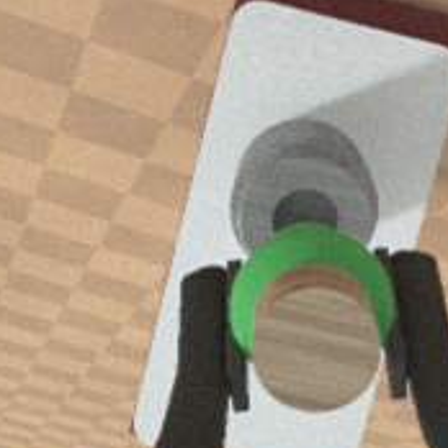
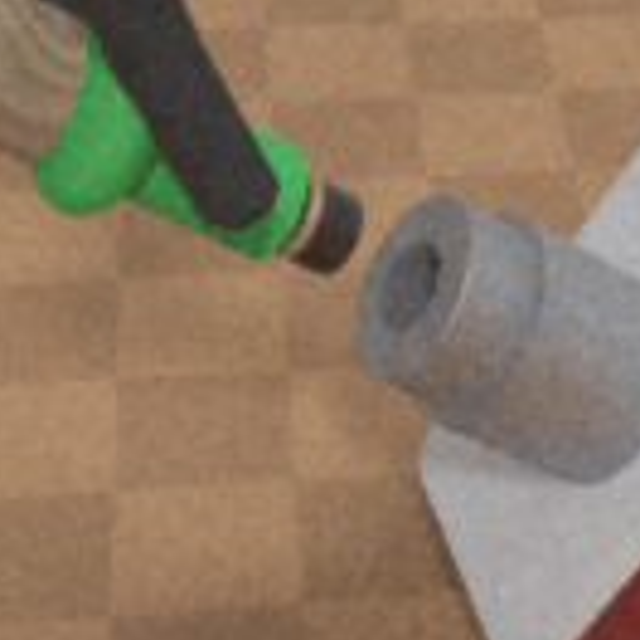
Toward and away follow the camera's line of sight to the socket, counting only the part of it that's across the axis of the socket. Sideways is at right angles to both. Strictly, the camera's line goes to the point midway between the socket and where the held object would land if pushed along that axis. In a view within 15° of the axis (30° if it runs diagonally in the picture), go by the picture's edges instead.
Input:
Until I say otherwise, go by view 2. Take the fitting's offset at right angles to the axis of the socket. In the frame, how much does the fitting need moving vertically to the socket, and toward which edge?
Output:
2 mm, toward the bottom edge
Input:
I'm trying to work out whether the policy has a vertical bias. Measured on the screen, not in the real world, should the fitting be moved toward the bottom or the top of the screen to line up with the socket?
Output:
Bottom
